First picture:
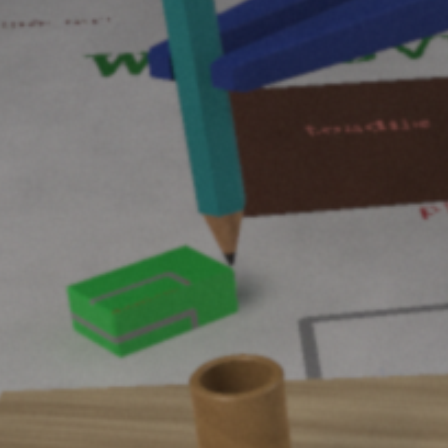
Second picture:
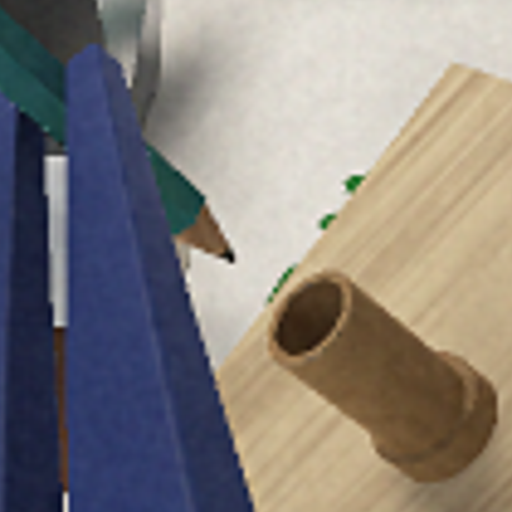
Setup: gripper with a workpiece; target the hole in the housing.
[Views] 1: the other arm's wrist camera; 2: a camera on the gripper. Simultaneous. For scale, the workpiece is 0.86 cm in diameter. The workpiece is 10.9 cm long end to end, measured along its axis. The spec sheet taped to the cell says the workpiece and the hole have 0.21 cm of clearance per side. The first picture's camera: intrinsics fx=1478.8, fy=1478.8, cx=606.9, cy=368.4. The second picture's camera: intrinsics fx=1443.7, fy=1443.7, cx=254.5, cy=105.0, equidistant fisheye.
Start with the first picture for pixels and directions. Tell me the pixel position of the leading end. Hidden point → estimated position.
[231, 264]
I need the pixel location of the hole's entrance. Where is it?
[236, 375]
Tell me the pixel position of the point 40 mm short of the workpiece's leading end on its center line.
[195, 41]
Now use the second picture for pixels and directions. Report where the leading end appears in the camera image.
[234, 260]
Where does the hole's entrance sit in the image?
[308, 316]
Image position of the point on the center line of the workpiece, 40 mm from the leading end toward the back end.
[30, 77]
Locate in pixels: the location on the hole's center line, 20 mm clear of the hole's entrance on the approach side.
[218, 244]
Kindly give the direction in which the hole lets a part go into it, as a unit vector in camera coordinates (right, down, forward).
[0.64, 0.58, 0.49]
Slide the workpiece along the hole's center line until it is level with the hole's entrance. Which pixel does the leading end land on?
[322, 331]
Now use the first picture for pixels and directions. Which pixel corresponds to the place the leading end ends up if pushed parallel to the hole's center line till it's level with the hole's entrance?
[242, 361]
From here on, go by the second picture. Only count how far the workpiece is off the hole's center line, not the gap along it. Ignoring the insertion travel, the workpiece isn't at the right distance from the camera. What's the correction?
Move it farther from the camera.
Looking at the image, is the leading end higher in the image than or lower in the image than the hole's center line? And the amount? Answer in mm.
0 mm
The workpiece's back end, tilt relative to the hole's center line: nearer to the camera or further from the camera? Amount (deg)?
further, 1°
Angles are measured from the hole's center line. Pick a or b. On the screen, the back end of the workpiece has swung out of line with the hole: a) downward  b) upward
b
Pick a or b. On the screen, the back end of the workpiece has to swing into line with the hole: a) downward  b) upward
a
